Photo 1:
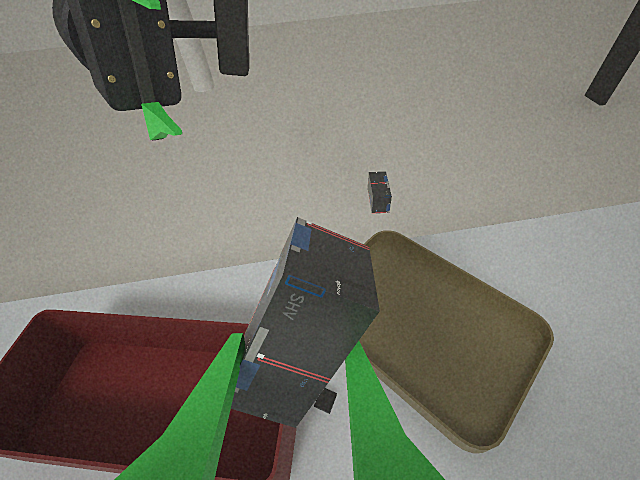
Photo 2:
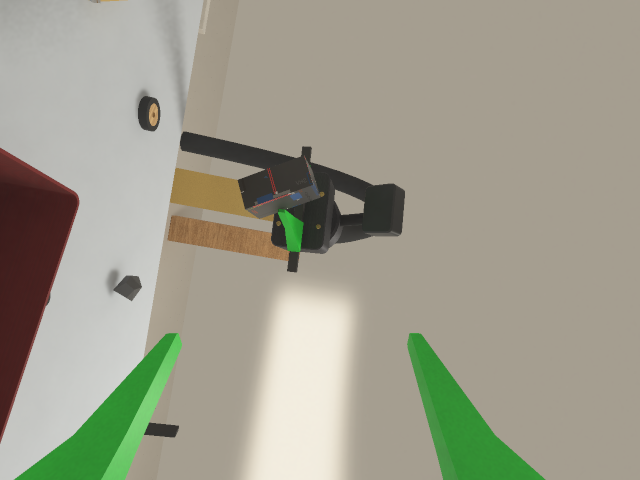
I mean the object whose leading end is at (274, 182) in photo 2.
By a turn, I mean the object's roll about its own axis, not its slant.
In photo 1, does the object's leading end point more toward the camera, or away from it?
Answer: away

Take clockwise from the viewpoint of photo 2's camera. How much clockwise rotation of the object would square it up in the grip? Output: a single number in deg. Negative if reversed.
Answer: 24
